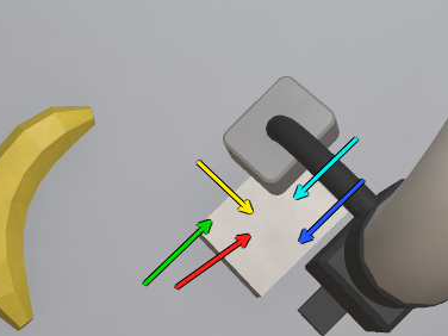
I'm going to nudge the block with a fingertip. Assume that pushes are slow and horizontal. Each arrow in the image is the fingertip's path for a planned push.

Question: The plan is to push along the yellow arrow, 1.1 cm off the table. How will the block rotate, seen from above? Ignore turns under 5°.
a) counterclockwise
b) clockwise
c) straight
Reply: c
